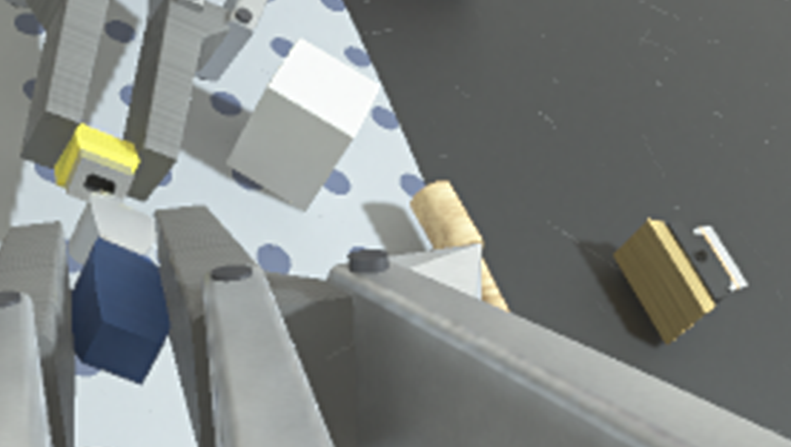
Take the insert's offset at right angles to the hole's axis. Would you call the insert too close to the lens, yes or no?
Yes
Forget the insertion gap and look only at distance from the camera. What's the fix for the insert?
Move it away from the camera.
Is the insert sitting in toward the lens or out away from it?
in
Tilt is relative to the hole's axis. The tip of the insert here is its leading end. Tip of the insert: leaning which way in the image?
Right
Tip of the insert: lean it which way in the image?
Left
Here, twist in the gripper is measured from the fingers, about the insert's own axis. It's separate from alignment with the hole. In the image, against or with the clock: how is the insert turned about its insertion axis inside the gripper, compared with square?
with the clock
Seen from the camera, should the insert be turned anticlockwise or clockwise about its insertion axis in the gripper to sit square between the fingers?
Anticlockwise
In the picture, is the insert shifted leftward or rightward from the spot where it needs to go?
It's shifted rightward.
